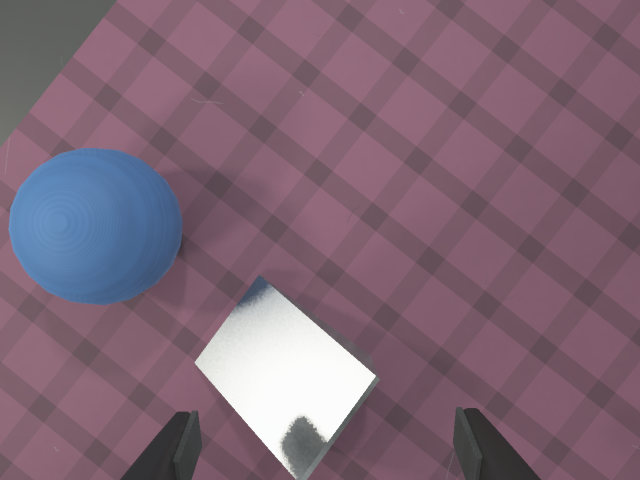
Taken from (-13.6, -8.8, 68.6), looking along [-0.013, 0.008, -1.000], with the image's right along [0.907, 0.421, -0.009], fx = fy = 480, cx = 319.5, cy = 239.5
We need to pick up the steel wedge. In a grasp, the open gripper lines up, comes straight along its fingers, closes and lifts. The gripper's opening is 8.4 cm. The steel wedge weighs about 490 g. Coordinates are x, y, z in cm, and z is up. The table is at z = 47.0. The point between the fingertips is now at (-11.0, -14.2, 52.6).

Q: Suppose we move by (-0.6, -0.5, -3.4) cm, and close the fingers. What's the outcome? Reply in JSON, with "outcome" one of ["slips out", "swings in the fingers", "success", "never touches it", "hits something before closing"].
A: {"outcome": "slips out"}

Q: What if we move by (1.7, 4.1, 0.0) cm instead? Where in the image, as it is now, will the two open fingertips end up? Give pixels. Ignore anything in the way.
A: (297, 336) and (551, 333)

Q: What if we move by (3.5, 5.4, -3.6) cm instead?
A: (356, 309) and (563, 307)
